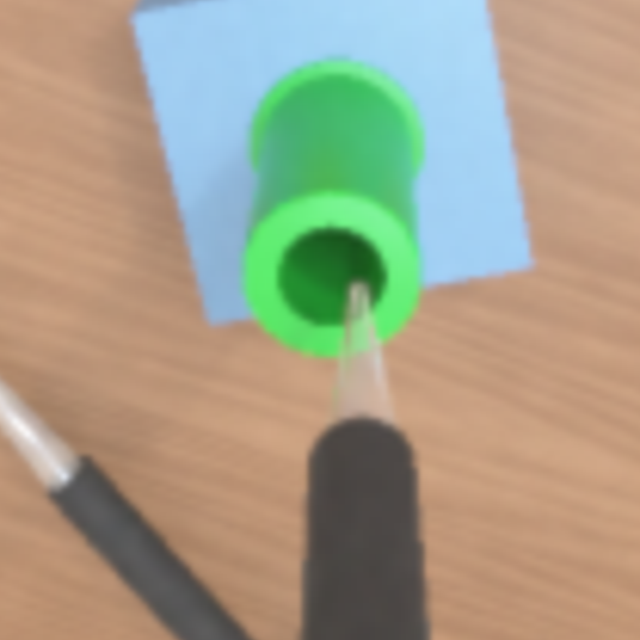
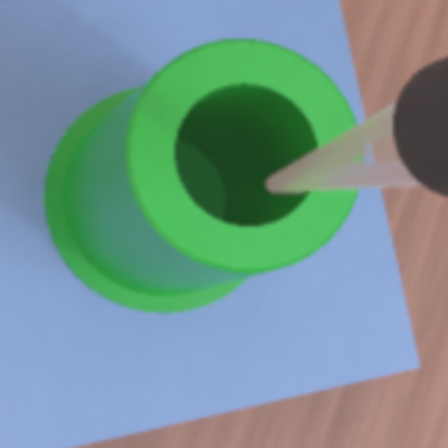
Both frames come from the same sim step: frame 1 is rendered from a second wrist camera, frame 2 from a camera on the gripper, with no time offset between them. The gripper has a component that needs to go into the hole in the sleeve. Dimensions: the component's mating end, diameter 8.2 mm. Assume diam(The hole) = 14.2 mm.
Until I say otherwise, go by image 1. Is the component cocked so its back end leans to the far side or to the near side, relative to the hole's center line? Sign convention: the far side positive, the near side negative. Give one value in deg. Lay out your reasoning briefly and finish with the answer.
If it were straight, the component would be seen about 23° from end-on
It's seen about 20° from end-on
Its back end leans 23 - 20 = 3° to the near side, so its tip points to the far side
Final answer: -3
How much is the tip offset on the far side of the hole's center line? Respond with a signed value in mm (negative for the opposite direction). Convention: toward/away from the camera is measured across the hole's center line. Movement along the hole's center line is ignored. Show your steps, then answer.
Image 1: tip at [358, 288], hole at [331, 277]
Image 2: tip at [275, 184], hole at [247, 155]
Let g be the gap along the axis, d the offset away from image 1's camera, and s the offset to the right in image 1
s ≈ 3.4 mm
In image 1 it looks 1.3 mm out along the axis: 0.39 g + 0.92 d - 0.02 s = 1.3
In image 2 it looks 0.9 mm out along the axis: 0.22 g - 0.85 d - 0.48 s = 0.9
Solving: g = 6.5 mm, d = -1.3 mm
Final answer: -1.3
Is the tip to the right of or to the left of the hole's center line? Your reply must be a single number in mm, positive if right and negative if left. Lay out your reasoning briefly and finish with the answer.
Tip at [358, 288], hole at [331, 277]
Gap along the axis ≈ 6.6 mm
Pushed straight in, it lands at [358, 268]
Its miss has a component of 26.7 px right
Scale that way ≈ 7.82 px/mm
Offset = 26.7 / 7.82 = 3.4 mm
Final answer: 3.4
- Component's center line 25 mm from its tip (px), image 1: [360, 364]
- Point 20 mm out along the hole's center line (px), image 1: [329, 343]
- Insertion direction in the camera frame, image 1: [0.00, -0.46, 0.89]
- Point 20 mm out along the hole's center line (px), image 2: [290, 132]
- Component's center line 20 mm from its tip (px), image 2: [336, 165]
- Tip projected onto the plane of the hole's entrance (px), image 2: [261, 190]
